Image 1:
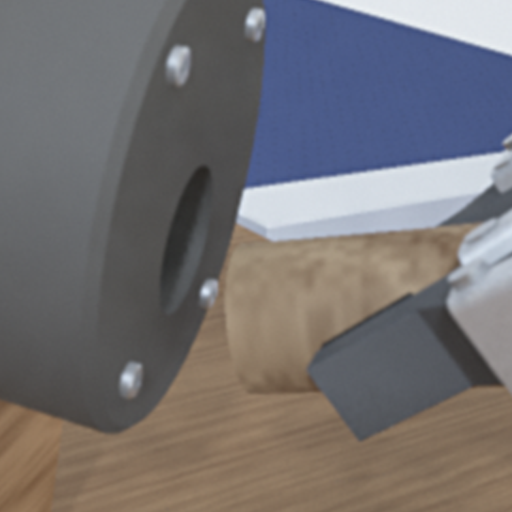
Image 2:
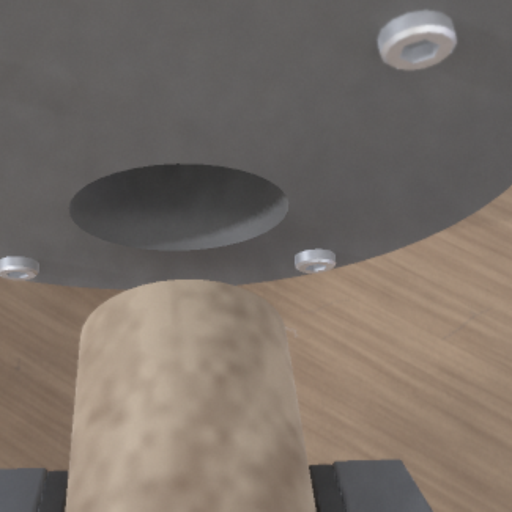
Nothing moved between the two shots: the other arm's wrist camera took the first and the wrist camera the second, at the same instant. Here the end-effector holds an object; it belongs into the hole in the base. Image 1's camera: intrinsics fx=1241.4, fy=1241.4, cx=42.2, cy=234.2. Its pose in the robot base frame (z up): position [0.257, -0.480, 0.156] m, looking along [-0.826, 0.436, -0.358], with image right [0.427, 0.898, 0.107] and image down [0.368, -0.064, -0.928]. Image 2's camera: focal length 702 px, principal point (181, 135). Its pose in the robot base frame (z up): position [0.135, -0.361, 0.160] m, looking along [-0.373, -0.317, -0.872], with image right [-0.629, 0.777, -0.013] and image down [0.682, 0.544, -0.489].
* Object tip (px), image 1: (248, 318)
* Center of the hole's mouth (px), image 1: (187, 240)
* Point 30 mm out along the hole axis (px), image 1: (389, 291)
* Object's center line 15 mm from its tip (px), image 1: (350, 312)
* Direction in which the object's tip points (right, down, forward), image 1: [-0.90, 0.09, 0.43]
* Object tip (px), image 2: (183, 342)
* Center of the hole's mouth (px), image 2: (179, 213)
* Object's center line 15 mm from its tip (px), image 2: (189, 483)
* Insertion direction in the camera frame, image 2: [-0.02, -0.87, 0.49]
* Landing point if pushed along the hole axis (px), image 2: (181, 245)
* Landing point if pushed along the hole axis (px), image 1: (177, 299)
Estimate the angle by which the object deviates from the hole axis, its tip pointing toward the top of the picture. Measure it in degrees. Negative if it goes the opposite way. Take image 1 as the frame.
-18
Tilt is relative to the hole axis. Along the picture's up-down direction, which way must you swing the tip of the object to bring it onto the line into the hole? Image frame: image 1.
Upward
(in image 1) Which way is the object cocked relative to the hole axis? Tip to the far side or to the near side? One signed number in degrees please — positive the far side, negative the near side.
7
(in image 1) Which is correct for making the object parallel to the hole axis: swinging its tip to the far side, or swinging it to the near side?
Near side
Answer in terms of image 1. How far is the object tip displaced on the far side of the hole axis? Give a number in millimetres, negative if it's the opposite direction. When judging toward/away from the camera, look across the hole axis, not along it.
4
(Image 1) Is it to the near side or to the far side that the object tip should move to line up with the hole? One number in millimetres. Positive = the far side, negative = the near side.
-4
